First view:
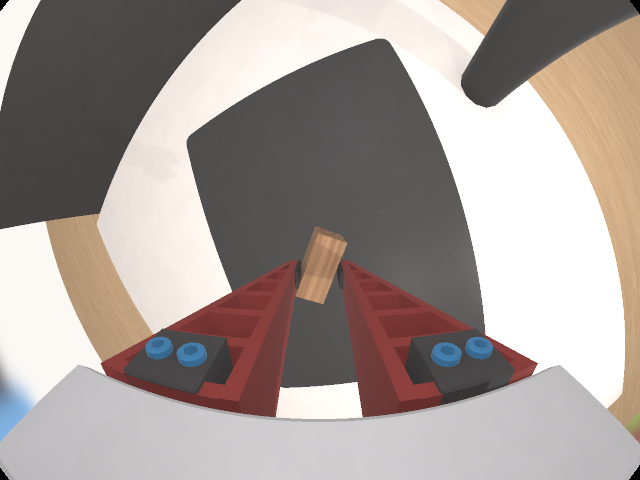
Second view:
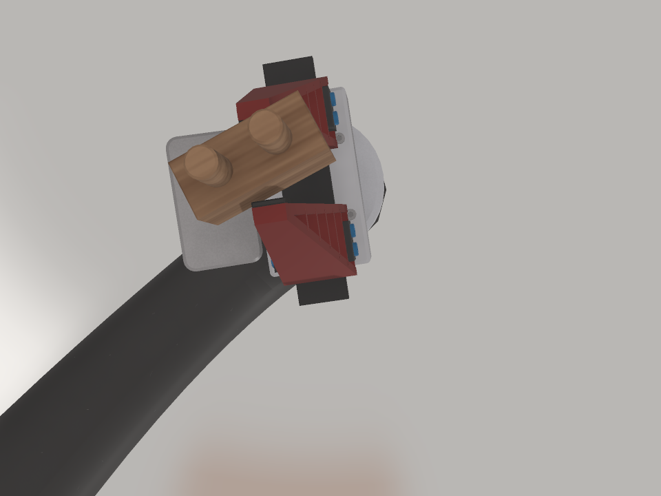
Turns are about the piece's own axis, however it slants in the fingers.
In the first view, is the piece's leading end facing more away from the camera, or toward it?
away
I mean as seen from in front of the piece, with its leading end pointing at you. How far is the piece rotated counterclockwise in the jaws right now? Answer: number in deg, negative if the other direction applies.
+20
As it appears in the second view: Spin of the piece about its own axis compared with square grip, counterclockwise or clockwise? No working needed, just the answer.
counterclockwise
